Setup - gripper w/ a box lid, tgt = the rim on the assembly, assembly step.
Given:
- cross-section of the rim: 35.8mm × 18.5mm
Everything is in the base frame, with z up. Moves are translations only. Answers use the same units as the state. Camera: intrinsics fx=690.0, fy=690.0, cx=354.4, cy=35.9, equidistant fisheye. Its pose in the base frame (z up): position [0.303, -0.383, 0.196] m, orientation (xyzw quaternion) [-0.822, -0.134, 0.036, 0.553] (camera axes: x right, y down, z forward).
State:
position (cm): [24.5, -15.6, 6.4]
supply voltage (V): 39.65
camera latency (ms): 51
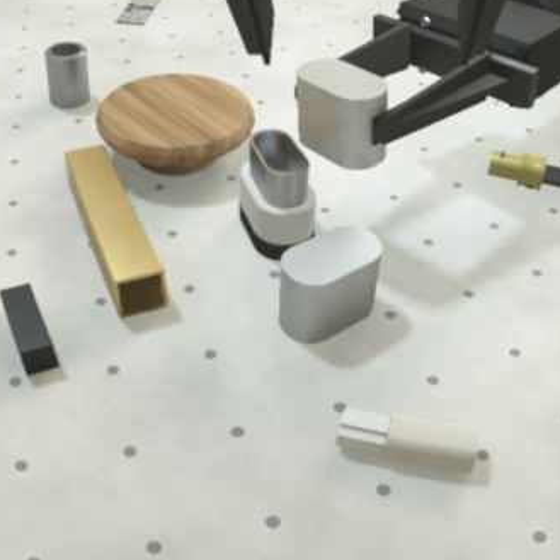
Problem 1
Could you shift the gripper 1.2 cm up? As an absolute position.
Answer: [24.5, -15.6, 7.6]
